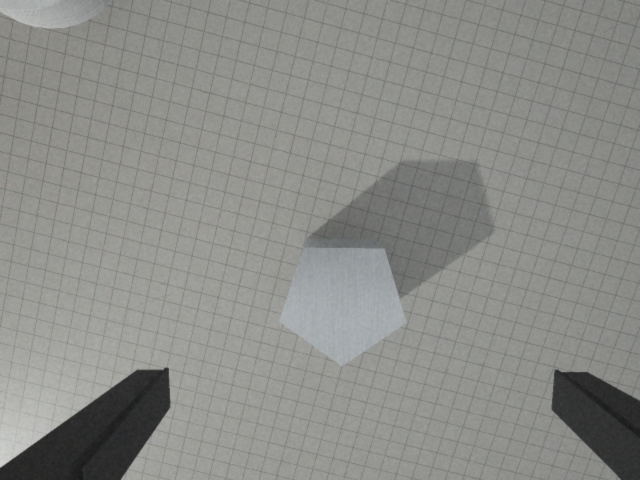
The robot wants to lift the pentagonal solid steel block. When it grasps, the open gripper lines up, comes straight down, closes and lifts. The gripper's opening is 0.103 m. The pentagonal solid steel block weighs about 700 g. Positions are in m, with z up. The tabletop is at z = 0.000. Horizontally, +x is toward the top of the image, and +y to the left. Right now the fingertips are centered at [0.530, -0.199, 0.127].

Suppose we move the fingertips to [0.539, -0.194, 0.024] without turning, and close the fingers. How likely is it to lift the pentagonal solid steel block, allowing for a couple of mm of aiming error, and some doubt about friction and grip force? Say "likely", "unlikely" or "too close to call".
likely
